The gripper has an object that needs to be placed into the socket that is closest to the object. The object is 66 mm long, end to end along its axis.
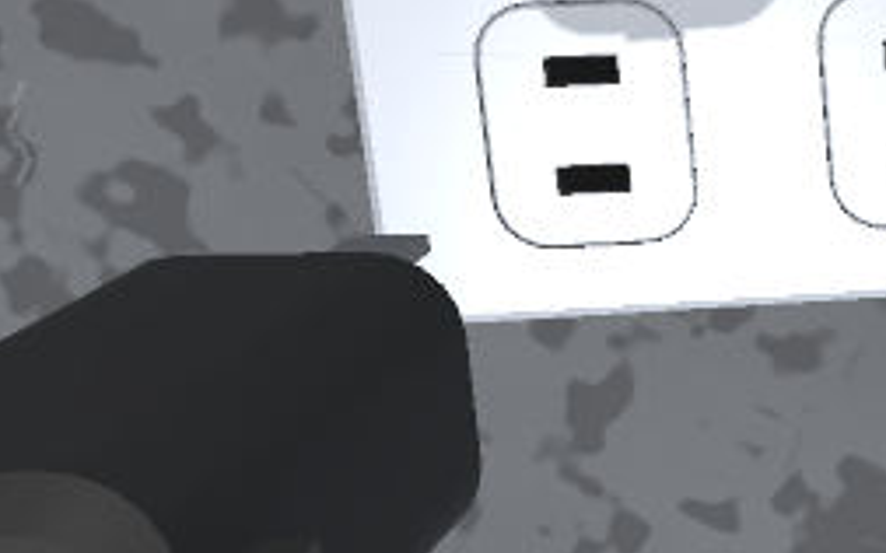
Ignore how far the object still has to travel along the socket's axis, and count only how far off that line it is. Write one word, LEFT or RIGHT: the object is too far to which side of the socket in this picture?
LEFT

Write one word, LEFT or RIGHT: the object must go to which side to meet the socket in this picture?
RIGHT

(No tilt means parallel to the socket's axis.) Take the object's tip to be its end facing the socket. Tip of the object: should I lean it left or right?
Left.

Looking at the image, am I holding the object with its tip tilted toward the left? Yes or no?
No

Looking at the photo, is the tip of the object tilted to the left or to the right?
To the right.

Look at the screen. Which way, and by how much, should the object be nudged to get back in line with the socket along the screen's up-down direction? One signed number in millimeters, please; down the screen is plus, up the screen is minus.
-1.9 mm

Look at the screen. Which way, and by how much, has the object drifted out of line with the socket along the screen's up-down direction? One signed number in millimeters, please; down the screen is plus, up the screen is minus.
+1.9 mm
